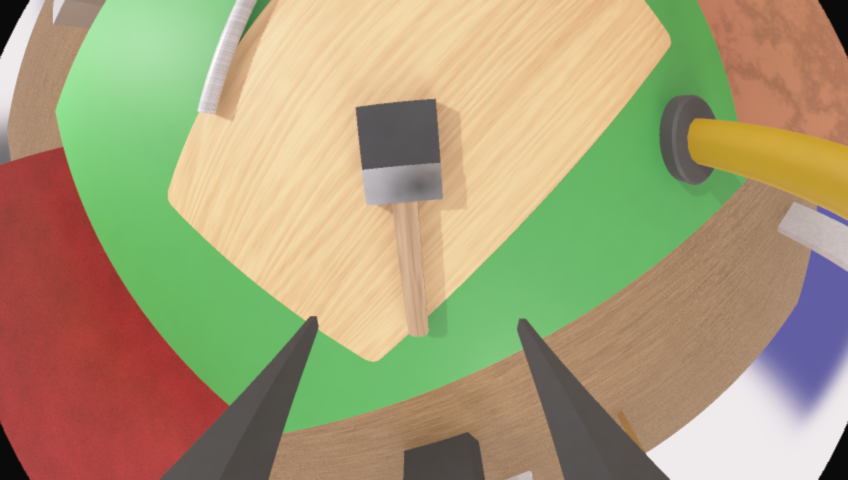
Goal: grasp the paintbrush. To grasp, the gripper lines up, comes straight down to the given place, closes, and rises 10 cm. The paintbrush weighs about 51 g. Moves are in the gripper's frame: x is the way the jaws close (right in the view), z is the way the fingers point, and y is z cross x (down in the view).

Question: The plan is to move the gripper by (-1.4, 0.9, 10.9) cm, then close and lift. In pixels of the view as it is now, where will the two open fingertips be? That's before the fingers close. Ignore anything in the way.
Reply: (345, 246) and (457, 248)

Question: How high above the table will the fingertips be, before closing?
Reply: 0.5 cm

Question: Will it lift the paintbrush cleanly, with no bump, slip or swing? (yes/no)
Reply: yes

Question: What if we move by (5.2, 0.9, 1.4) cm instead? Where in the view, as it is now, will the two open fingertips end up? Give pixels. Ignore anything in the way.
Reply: (432, 322) and (592, 314)

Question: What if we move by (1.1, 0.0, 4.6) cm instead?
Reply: (359, 274) and (513, 275)

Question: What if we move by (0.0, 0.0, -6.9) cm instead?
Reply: (256, 458) and (577, 461)

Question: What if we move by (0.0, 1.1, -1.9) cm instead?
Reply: (310, 368) and (524, 370)
